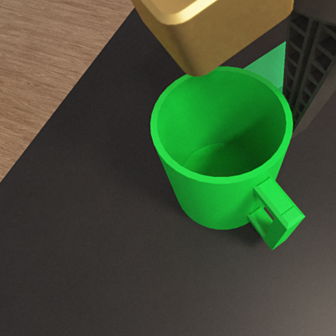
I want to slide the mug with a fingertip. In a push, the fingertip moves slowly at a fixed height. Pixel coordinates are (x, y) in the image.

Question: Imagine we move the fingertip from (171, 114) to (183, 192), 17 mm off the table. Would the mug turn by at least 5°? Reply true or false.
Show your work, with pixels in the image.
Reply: In the image, it goes mostly down.
The center of mass is at (227, 167). Projected to the push's height, it's at (227, 179).
The push's line passes left of the center of mass.
Pushing down, left of the center of mass, turns it counterclockwise.
Answer: true
